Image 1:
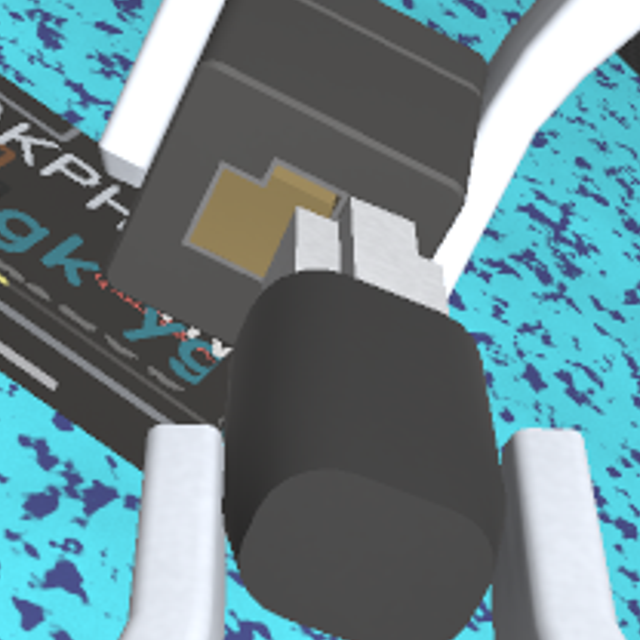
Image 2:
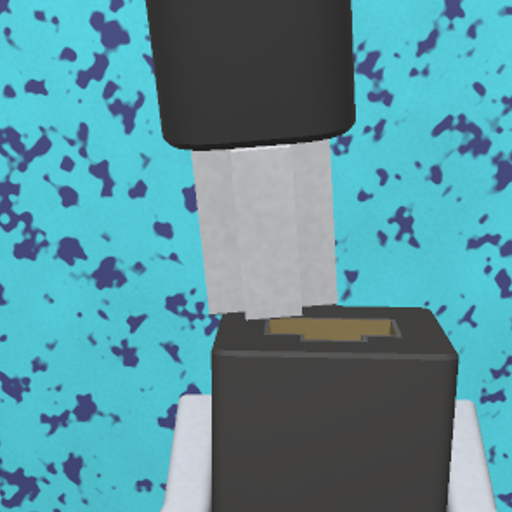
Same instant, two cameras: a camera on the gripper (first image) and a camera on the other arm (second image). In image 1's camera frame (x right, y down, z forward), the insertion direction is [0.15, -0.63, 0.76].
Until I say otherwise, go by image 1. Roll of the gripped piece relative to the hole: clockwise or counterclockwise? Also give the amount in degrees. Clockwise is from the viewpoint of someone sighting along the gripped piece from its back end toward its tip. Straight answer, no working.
Counterclockwise, 2 degrees
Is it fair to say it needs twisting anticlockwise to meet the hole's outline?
No
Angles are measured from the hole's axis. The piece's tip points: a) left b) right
a
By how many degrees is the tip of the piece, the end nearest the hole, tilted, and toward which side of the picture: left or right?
7° to the left
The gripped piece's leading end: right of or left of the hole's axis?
Right
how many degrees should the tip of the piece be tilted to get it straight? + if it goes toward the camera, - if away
+8°
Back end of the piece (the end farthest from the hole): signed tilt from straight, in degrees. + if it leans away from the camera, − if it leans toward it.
-8°
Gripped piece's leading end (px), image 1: (351, 273)
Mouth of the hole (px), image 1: (278, 240)
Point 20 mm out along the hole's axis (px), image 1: (231, 386)
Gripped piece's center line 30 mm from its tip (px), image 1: (362, 479)
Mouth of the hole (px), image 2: (331, 326)
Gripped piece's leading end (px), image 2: (272, 299)
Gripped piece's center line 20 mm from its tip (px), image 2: (254, 70)
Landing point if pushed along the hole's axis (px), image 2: (272, 330)
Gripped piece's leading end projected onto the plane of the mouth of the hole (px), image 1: (356, 253)
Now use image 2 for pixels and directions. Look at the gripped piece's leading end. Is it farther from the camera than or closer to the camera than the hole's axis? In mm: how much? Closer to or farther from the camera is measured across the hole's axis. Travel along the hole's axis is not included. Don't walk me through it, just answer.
Closer, 2.0 mm
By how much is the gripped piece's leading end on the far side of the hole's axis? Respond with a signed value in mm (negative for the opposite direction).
-2.0
